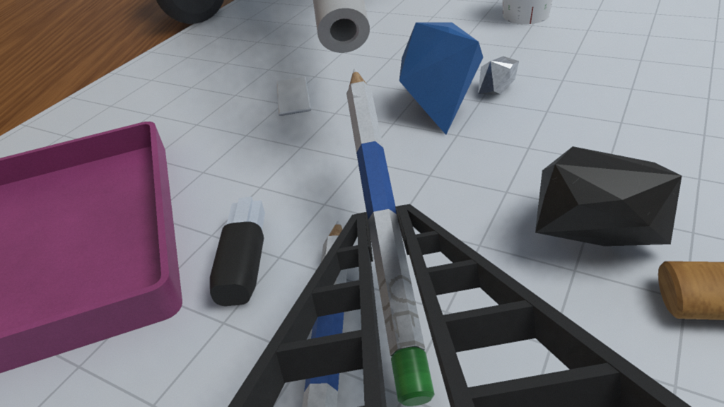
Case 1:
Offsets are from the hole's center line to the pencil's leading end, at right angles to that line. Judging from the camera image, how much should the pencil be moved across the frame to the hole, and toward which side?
1 mm toward the left
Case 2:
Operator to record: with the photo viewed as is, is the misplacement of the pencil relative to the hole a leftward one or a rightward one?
Rightward
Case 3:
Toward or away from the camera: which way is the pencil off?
Away from the camera
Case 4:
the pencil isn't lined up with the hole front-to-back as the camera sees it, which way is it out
back, away from the camera
